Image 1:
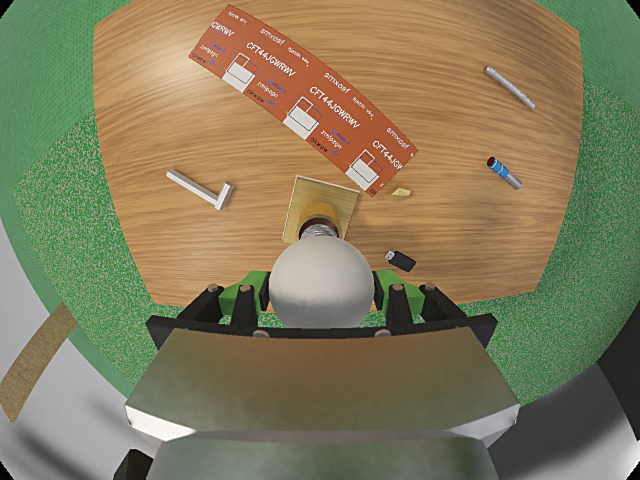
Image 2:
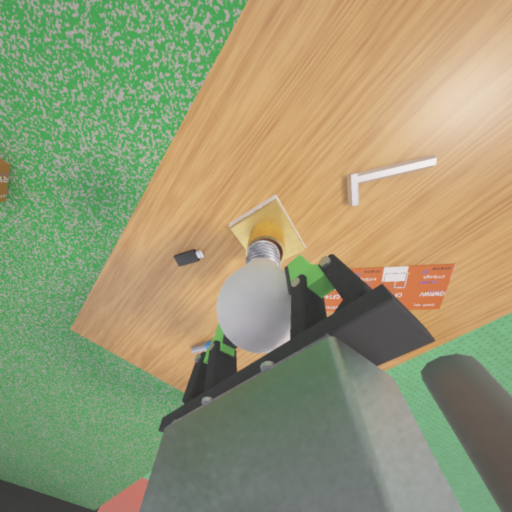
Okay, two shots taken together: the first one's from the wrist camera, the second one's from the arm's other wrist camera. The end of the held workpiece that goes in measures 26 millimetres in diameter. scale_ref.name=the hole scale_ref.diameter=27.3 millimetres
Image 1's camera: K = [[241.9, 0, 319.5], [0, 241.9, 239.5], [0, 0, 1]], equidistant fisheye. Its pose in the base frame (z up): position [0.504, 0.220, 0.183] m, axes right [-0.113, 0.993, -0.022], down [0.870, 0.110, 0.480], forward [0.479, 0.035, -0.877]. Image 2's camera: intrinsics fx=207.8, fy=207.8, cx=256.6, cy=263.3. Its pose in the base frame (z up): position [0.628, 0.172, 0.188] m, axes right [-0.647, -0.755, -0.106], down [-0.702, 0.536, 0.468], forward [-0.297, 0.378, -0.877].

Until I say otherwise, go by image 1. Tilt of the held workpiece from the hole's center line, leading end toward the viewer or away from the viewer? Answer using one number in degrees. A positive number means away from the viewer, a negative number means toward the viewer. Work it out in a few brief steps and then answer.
Leading end at (319, 241)
50 mm back along its center line: (321, 281)
If it were straight, that would be at (318, 284)
The difference has a component of 3.0 px toward the viewer
At about 1.7 px/mm, that's 3.0 / 1.7 = 1.8 mm
Its tail end leans asin(1.8 / 50) = 2° that way, so its leading end points away from the viewer
Answer: 2
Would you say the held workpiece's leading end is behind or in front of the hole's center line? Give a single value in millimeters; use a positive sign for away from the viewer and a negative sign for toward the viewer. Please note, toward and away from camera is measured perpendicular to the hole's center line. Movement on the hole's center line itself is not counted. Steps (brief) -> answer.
Image 1: leading end at (319, 241), hole at (318, 236)
Image 2: leading end at (263, 254), hole at (265, 253)
Let g be the gap along the axis, d the offset away from image 1's camera, and s the offset to the right in image 1
s ≈ 0.3 mm
In image 1 it looks 3.2 mm out along the axis: 0.4 g + 0.92 d = 3.2
In image 2 it looks 0.2 mm out along the axis: 0.49 g - 0.58 d + 0.65 s = 0.2
Solving: g = 2.7 mm, d = 2.3 mm
Answer: 2.3
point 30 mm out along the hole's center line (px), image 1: (318, 257)
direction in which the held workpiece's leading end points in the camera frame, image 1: [-0.02, -0.38, 0.93]
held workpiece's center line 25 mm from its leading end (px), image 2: (262, 273)
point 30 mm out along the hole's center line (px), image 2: (264, 275)
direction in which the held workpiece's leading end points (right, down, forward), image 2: [0.06, -0.56, 0.82]
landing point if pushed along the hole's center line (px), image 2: (263, 252)
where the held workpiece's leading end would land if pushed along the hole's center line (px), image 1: (319, 239)
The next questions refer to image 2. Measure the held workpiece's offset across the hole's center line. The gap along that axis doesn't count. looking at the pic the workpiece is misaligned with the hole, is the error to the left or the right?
to the left
